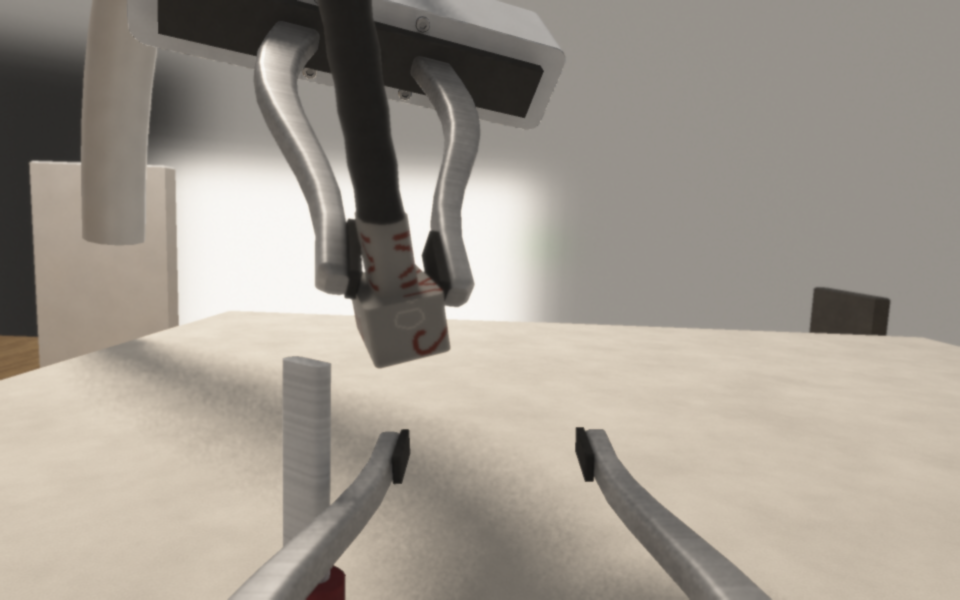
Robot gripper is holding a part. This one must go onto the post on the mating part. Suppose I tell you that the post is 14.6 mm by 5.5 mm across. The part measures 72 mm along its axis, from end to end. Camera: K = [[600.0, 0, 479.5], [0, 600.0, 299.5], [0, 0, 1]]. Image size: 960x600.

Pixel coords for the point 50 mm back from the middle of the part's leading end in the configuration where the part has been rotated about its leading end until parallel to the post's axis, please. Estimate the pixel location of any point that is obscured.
(406, 98)
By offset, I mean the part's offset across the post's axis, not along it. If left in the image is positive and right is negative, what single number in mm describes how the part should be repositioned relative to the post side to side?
+20.9 mm
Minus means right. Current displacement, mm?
-20.9 mm
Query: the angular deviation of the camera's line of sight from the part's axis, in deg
67°
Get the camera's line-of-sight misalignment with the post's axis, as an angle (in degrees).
77°
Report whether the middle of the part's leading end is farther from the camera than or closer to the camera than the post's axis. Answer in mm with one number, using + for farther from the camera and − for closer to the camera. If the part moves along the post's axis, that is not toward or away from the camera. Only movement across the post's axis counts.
-19.4
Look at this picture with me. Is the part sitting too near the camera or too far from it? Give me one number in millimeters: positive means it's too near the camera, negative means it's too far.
+19.4 mm
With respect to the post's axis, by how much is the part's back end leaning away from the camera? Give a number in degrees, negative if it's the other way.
-12
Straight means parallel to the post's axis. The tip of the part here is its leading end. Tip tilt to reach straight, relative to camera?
12° toward the camera.
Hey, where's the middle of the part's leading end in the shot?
(401, 338)
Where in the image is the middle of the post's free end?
(306, 361)
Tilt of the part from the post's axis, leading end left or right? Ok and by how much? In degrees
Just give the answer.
right, 11°
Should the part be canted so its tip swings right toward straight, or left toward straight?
Left
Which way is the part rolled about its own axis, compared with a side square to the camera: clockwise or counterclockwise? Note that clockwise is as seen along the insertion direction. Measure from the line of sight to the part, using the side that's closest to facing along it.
counterclockwise
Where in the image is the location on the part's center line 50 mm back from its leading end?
(360, 93)
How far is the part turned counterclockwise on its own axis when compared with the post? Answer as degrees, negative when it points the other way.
-37
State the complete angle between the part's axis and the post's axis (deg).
16°
